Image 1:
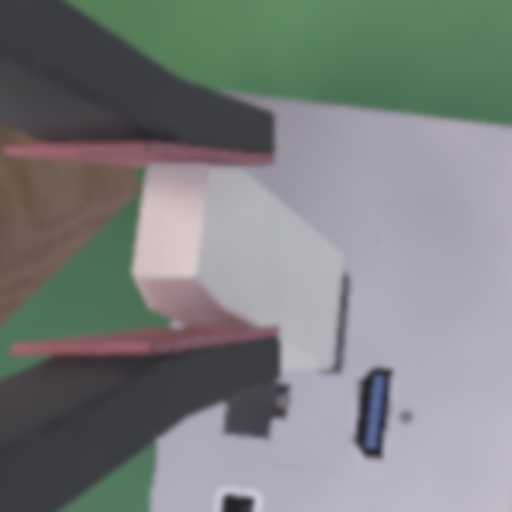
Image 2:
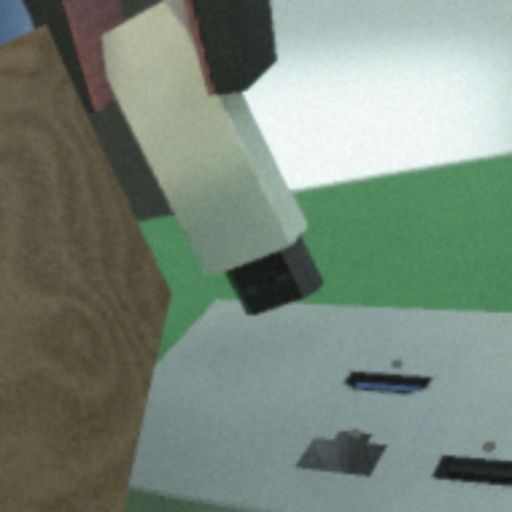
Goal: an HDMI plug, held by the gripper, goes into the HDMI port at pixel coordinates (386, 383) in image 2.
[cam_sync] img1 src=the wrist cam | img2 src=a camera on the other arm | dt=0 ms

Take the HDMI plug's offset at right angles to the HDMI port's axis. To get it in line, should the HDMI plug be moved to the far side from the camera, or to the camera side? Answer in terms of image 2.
To the camera side, 6 mm.
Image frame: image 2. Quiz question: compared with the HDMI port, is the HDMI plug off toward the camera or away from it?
Away from it
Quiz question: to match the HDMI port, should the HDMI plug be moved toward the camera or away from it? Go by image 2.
Toward it
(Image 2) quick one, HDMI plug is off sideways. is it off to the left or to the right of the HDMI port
to the left
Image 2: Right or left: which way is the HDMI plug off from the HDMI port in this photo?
It's off to the left.
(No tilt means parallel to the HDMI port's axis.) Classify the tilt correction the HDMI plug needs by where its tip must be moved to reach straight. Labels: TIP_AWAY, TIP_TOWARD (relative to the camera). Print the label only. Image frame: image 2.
TIP_AWAY
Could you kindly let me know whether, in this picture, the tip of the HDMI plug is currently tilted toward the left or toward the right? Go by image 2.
The tip is tilted toward the right.
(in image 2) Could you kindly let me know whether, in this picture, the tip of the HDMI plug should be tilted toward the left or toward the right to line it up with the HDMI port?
The tip should be tilted toward the left.
